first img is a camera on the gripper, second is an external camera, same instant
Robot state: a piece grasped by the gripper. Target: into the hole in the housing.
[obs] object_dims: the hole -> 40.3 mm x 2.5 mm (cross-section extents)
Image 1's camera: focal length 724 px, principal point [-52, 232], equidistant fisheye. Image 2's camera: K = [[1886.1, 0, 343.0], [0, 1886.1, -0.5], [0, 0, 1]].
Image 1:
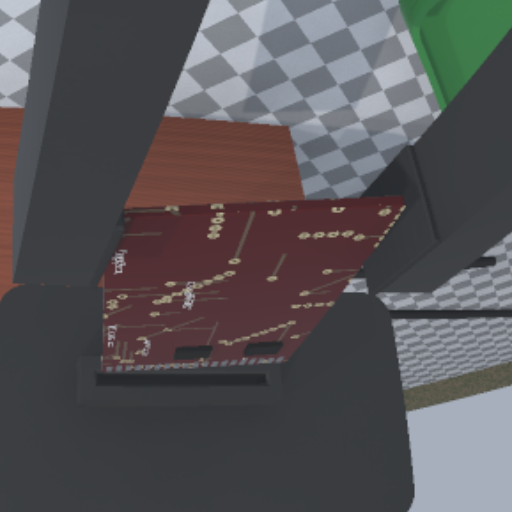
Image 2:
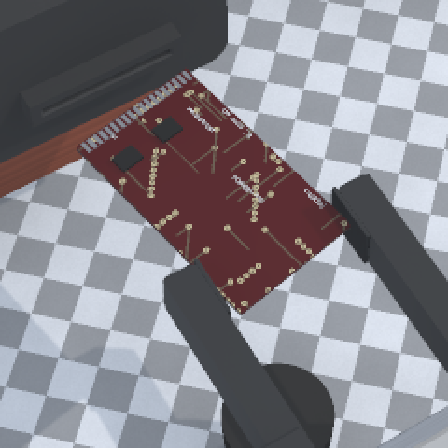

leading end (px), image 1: [195, 364]
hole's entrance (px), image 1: [185, 378]
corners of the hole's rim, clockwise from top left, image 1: [97, 372], [266, 372], [267, 383], [98, 383]
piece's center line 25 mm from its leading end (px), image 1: [213, 324]
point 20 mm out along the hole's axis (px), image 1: [216, 351]
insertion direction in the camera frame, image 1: [0.00, 0.45, 0.89]
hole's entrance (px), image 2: [108, 81]
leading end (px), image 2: [131, 108]
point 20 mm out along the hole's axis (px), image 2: [142, 133]
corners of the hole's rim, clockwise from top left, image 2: [43, 110], [170, 49], [171, 54], [43, 115]
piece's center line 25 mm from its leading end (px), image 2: [190, 165]
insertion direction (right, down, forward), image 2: [-0.53, -0.69, 0.49]
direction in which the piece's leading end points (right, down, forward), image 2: [-0.68, -0.60, 0.42]
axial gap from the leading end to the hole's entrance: 11.3 mm
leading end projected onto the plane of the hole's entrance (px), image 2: [112, 79]
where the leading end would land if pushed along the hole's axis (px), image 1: [179, 378]
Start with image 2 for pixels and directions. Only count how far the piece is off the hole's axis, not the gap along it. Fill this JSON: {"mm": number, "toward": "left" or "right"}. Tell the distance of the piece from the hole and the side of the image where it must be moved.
{"mm": 1.4, "toward": "left"}
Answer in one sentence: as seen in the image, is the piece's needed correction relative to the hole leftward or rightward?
Its needed correction is leftward.
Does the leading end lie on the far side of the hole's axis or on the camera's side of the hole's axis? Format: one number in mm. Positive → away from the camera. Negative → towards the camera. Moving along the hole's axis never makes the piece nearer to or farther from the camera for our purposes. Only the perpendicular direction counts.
0.4
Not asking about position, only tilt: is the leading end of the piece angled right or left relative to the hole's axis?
left
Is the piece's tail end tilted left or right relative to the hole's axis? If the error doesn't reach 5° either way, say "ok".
right
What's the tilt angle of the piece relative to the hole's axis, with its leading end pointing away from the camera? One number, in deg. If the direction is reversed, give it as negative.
-2.7
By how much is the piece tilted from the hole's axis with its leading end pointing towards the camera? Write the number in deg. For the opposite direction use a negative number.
2.7
